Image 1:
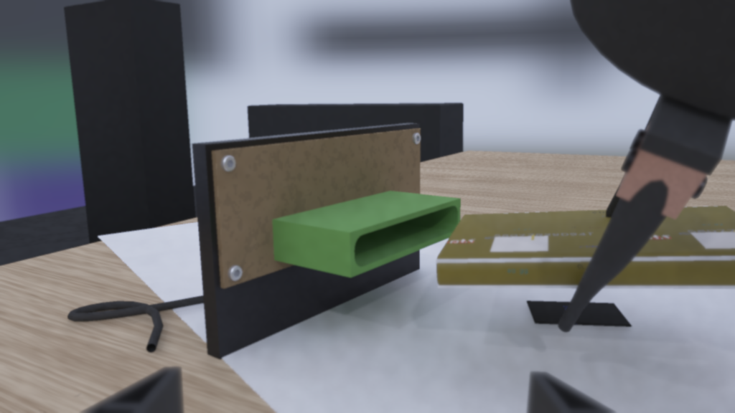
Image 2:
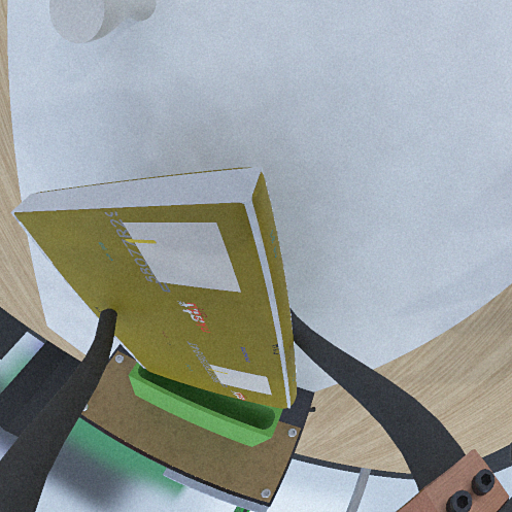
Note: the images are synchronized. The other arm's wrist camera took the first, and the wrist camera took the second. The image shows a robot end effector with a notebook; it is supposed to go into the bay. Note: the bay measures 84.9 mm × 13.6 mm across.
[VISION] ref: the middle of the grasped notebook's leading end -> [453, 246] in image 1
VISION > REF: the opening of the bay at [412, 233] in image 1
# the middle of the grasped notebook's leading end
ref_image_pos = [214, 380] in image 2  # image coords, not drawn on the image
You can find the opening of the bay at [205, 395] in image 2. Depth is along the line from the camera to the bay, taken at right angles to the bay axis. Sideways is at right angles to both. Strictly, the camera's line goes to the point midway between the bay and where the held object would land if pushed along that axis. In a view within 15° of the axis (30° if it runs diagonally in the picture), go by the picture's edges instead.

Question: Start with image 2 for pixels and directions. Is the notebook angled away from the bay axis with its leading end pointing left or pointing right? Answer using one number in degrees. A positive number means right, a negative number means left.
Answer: 21.4
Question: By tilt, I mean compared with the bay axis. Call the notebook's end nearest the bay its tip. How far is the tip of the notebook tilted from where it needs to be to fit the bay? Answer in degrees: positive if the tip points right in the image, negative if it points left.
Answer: +21.4°
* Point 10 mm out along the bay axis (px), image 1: [431, 235]
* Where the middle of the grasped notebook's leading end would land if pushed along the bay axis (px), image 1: [411, 239]
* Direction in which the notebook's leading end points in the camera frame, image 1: [-0.95, 0.04, 0.30]
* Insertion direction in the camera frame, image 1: [-0.79, -0.10, 0.61]
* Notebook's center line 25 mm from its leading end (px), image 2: [200, 359]
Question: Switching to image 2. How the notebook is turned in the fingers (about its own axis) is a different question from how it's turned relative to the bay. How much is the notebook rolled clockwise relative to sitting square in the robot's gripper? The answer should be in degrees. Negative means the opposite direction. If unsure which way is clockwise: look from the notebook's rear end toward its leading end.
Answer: 33.0
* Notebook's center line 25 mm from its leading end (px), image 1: [512, 245]
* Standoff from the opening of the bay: 22.1 mm
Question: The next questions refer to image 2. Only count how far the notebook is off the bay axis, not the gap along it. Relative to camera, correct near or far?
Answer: Near
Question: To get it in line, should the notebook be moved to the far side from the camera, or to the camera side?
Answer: To the camera side, 2.5 mm.
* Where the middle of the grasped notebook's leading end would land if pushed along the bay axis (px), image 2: [209, 392]
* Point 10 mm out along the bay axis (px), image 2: [207, 390]
